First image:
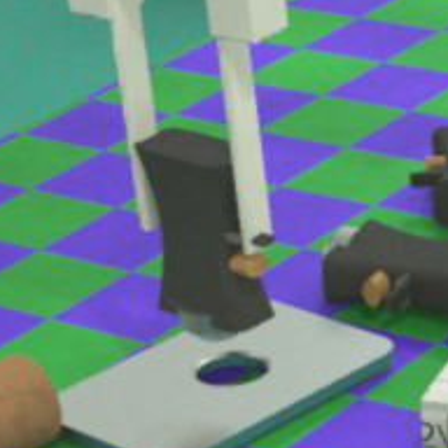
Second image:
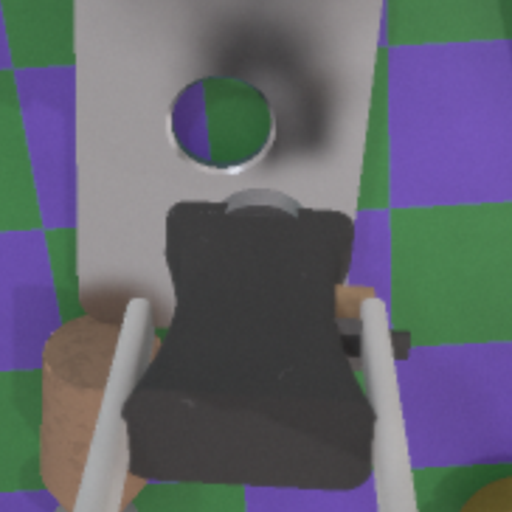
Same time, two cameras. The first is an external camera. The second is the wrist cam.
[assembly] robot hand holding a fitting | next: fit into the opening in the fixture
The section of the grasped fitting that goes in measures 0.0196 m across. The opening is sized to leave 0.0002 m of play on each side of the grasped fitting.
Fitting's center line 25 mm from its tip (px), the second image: (255, 309)
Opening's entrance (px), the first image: (231, 368)

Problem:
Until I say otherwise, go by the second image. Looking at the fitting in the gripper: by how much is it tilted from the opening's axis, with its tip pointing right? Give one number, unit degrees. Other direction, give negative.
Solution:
+1
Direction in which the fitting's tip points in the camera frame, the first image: [0.10, 0.87, 0.49]

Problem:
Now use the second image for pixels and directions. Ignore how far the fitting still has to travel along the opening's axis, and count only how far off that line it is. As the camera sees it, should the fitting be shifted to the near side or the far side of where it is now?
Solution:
the near side

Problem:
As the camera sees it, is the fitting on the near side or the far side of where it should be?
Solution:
the far side
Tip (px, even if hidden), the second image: (260, 223)
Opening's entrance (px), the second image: (221, 126)

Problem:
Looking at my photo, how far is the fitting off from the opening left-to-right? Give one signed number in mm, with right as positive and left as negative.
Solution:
+8.7 mm
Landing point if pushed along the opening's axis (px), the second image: (261, 177)
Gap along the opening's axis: 17.4 mm
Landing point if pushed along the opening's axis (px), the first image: (225, 391)
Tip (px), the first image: (218, 332)
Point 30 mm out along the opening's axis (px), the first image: (220, 267)
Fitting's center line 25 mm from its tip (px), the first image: (206, 245)

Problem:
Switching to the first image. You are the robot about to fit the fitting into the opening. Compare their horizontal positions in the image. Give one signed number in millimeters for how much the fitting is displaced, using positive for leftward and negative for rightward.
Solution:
+2.4 mm

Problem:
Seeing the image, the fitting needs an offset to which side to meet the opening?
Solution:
The right
